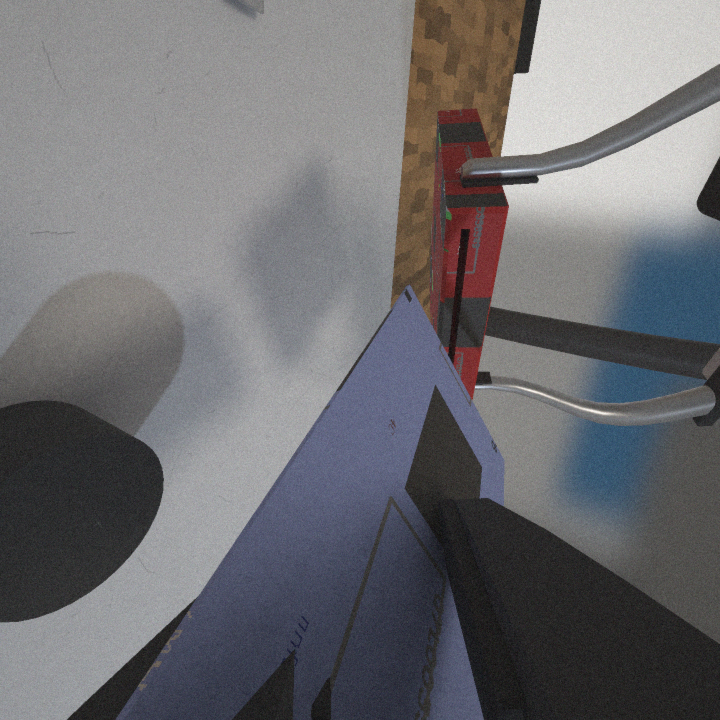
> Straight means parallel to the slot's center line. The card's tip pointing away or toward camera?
away

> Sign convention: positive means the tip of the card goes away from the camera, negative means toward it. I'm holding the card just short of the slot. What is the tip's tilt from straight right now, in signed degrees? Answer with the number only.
19

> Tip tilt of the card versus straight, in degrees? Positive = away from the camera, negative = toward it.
+19°

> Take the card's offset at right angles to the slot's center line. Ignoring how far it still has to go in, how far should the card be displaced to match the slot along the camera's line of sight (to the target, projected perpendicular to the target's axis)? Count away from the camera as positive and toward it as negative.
-1.7 mm

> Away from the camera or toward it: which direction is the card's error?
Away from the camera.

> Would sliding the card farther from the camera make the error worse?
Yes

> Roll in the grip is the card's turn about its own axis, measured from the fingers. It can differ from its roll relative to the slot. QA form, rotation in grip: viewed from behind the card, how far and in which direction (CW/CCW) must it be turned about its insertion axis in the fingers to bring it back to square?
26° CW

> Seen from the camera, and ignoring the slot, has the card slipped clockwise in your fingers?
No

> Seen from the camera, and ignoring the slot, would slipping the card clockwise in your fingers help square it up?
Yes

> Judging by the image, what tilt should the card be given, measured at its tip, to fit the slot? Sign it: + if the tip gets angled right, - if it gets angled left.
-8°

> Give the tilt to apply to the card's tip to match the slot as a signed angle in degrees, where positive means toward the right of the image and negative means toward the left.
-8°

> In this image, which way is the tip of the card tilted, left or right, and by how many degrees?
Right, 8 degrees

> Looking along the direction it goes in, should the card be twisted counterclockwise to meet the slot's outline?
No.

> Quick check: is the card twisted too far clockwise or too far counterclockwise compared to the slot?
counterclockwise
